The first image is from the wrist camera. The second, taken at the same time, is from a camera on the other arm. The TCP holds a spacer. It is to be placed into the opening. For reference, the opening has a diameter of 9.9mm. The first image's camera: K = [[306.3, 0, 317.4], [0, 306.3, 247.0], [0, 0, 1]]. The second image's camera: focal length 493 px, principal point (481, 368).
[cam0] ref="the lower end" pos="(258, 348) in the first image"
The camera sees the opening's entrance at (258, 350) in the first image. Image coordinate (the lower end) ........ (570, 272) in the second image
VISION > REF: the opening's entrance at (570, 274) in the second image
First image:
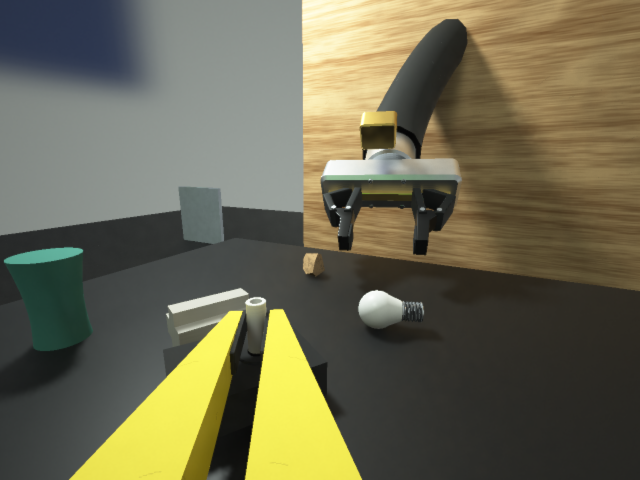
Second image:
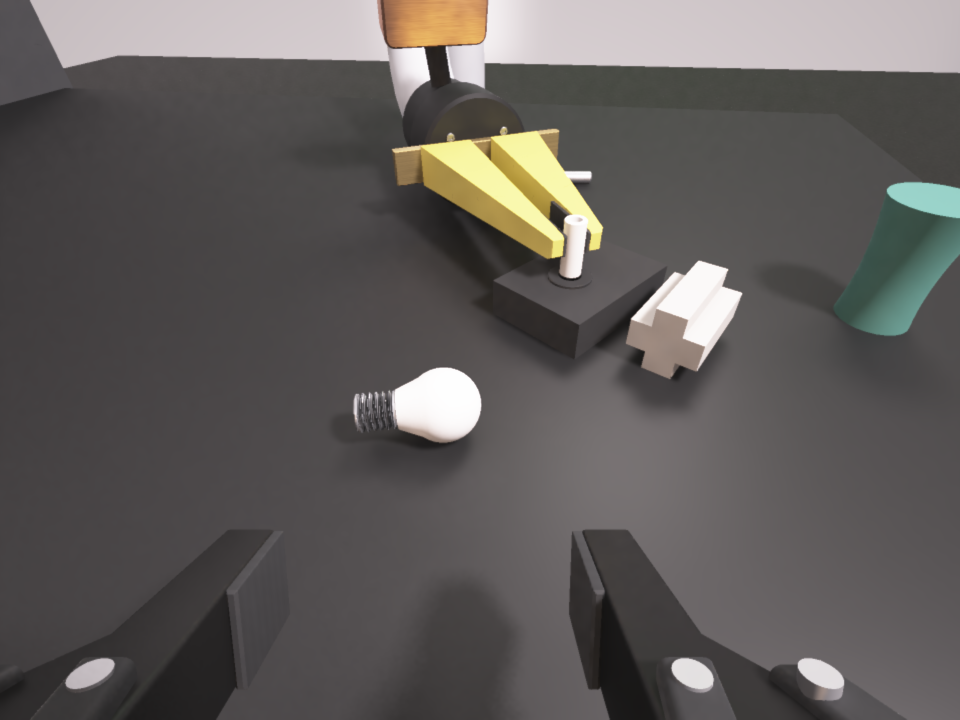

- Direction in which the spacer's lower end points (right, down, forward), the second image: [0.01, 0.76, 0.65]
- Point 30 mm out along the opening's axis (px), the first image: (255, 294)
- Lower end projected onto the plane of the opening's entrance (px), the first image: (258, 350)

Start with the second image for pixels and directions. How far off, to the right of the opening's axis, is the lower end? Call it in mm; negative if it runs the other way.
0
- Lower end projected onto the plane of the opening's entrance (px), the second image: (569, 274)
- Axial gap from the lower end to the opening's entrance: 1 mm
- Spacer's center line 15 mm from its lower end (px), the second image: (573, 242)
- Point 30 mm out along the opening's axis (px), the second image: (577, 211)
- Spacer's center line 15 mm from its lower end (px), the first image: (256, 320)
